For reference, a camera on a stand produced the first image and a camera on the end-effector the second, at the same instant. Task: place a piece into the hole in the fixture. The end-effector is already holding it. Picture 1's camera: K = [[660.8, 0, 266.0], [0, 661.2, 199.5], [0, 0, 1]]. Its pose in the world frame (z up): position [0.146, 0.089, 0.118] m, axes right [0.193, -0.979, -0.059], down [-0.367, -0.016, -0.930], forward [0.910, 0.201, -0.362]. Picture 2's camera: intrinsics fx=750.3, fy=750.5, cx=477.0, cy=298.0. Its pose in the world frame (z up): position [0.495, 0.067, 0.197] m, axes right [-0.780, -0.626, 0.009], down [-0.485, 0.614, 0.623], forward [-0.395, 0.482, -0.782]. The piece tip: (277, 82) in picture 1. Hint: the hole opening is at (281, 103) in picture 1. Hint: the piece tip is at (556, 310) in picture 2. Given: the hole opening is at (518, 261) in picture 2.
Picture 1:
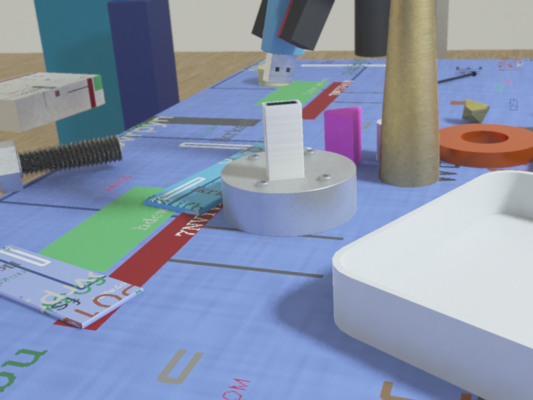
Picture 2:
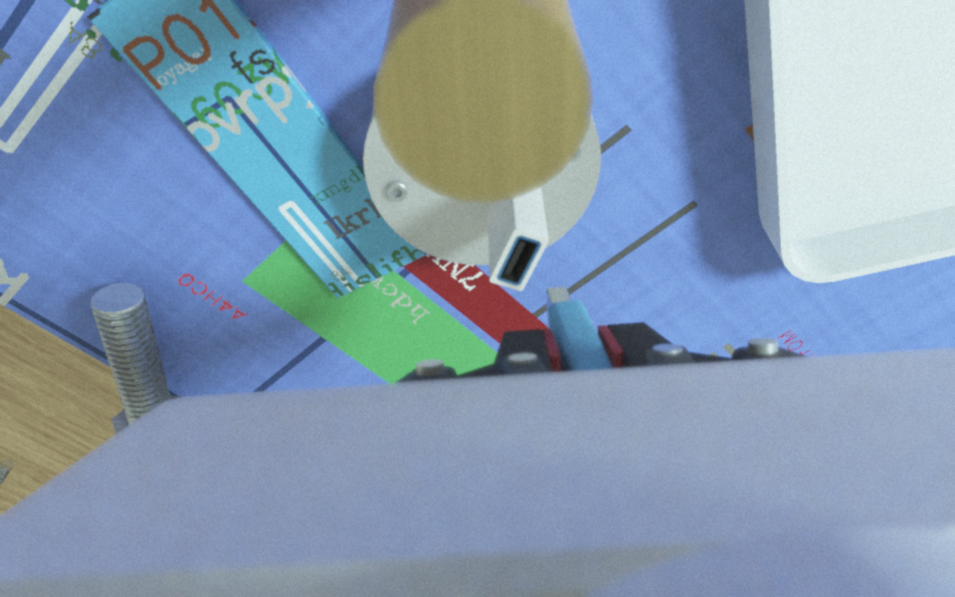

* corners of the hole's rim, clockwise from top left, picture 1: (266, 103), (294, 100), (296, 103), (267, 105)
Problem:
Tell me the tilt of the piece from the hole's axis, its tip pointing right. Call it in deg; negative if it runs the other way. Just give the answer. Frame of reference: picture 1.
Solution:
-12
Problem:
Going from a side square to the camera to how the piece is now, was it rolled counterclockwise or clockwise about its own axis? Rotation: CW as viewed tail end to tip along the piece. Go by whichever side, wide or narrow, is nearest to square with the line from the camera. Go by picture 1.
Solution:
counterclockwise
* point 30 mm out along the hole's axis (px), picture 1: (277, 32)
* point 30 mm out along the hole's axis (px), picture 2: (526, 347)
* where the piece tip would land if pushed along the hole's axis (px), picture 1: (278, 109)
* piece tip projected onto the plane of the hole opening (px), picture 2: (552, 280)
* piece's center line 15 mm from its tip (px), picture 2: (569, 343)
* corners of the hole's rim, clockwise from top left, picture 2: (519, 237), (538, 243), (517, 283), (499, 277)
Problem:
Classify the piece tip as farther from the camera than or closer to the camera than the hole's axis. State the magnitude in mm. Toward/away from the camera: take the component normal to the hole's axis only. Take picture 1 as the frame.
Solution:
10.0 mm closer
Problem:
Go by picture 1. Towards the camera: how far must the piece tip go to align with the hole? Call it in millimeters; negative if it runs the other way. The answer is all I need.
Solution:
-10.0
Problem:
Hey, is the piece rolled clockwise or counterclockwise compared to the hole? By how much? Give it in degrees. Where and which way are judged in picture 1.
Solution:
26 deg counterclockwise
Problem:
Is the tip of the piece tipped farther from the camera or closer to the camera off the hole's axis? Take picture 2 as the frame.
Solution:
farther
